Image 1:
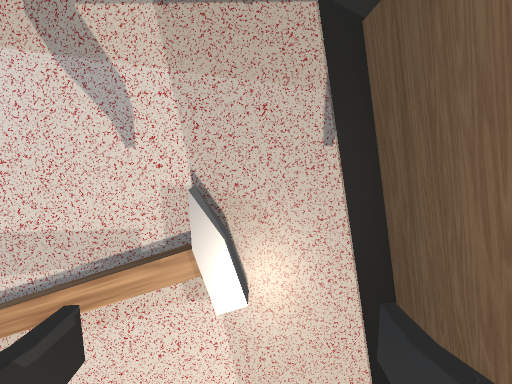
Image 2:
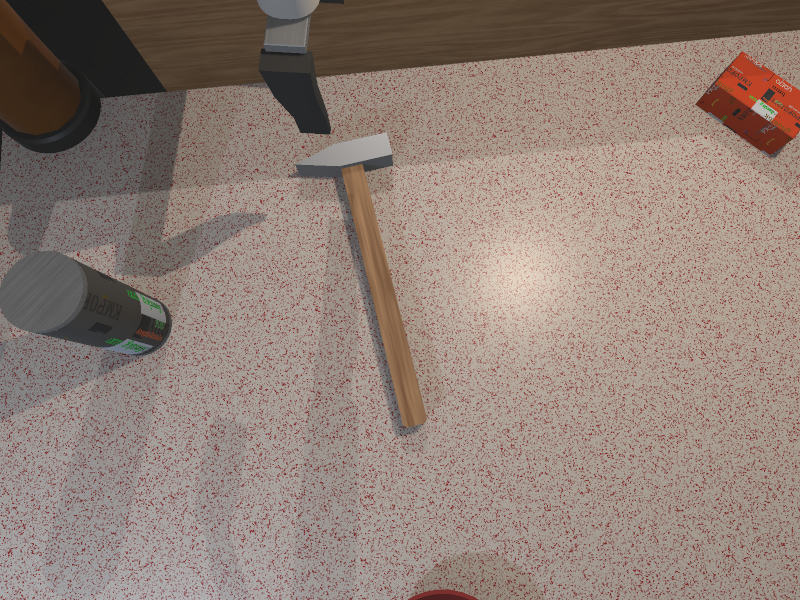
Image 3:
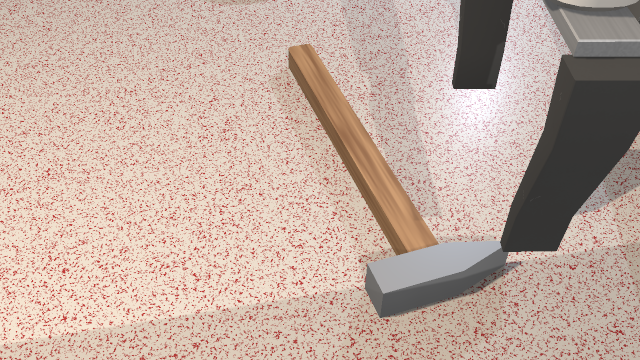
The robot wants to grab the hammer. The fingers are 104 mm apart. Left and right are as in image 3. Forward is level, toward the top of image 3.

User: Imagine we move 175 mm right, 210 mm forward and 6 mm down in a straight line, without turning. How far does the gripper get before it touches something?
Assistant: About 184 mm
